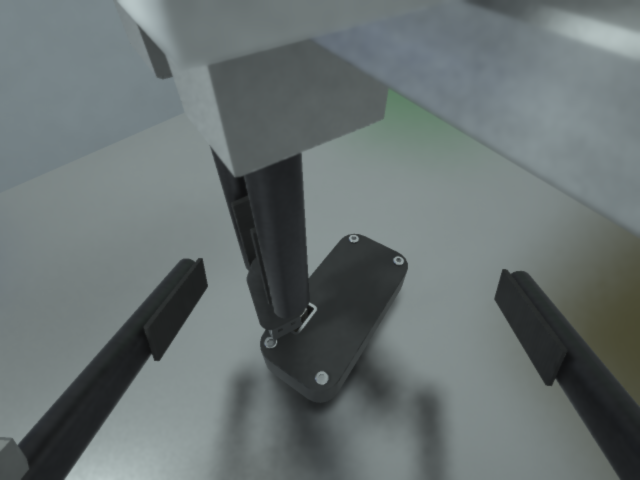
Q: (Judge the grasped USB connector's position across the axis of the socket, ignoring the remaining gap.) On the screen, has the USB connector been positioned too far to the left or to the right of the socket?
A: It has been positioned too far to the left.
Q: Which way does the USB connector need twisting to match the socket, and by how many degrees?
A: Counterclockwise, 26°
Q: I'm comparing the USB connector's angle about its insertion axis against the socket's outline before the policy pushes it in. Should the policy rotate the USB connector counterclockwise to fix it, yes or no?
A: Yes.
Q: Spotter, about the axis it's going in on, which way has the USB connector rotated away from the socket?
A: Clockwise
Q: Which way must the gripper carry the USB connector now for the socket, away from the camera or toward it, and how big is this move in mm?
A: Away from the camera, 5 mm.
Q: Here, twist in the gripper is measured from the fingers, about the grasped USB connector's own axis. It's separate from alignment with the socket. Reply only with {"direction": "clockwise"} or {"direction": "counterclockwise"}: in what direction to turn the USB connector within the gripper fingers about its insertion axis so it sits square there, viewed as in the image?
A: {"direction": "counterclockwise"}
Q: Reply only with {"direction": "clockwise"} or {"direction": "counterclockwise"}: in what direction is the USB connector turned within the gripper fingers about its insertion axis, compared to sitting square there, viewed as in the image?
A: {"direction": "clockwise"}
